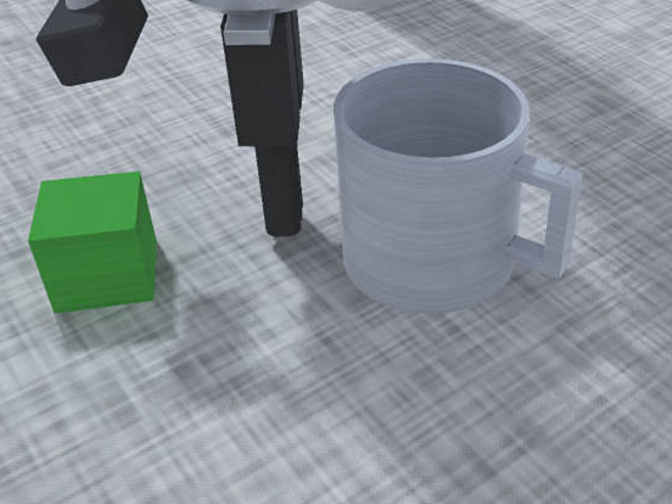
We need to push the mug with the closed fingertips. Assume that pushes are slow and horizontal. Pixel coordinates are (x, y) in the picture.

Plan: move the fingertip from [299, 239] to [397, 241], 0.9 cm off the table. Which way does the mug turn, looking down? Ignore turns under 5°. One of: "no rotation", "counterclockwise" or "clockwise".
no rotation
